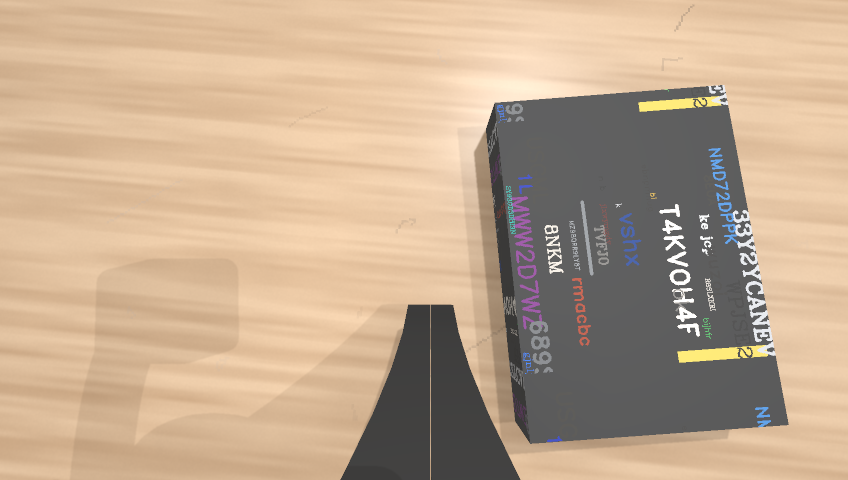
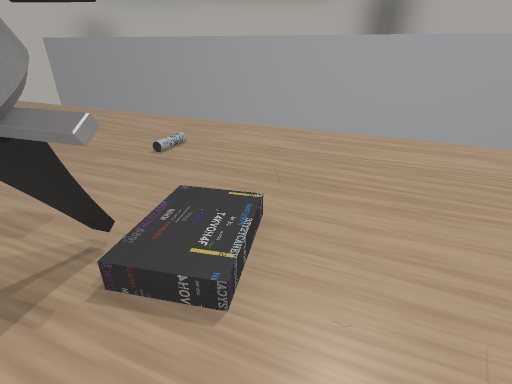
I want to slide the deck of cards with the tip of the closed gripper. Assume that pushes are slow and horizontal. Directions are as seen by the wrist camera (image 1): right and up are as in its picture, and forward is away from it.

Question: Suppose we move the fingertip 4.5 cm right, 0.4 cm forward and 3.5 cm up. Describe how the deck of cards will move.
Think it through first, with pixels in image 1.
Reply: The push goes from (430, 313) to (589, 188).
In image 1, it goes mostly right.
The center of mass is at (617, 257). Projected to the push's height, it's at (624, 255).
The push's line passes above the center of mass.
Pushing right, above the center of mass, turns it clockwise.
Answer: It slides, and turns clockwise by about 25° (seen from above).
